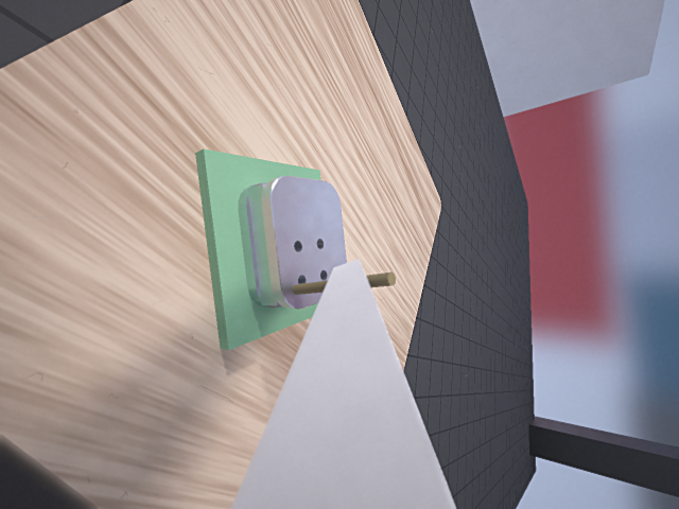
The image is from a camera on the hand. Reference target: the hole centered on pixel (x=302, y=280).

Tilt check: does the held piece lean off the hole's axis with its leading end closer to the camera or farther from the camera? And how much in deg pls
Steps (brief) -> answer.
Leading end at (296, 289)
50 mm back along its center line: (381, 280)
If it were straight, that would be at (391, 291)
The difference has a component of 8.3 px closer to the camera
At about 1.3 px/mm, that's 8.3 / 1.3 = 6.4 mm
Its tail end leans asin(6.4 / 50) = 7° that way, so its leading end points farther from the camera
Answer: farther, 7°
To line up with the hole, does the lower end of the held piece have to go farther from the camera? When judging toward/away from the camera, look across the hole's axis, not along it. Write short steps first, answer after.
Leading end at (296, 289), hole at (302, 280)
Gap along the axis ≈ 0.5 mm
Pushed straight in, it lands at (295, 289)
Its miss has a component of 6.3 px closer to the camera
Scale that way ≈ 1.47 px/mm
Offset = 6.3 / 1.47 = 4.3 mm
Answer: yes
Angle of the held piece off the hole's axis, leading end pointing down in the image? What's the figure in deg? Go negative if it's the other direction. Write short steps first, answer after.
Leading end at (296, 289)
50 mm back along its center line: (381, 280)
If it were straight, that would be at (391, 291)
The difference has a component of 11.1 px up in the image
At about 2.72 px/mm, that's 11.1 / 2.72 = 4.1 mm
Its tail end leans asin(4.1 / 50) = 5° that way, so its leading end points down in the image
Answer: 5
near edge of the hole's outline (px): (298, 280)
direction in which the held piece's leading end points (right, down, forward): [-0.71, 0.15, 0.69]
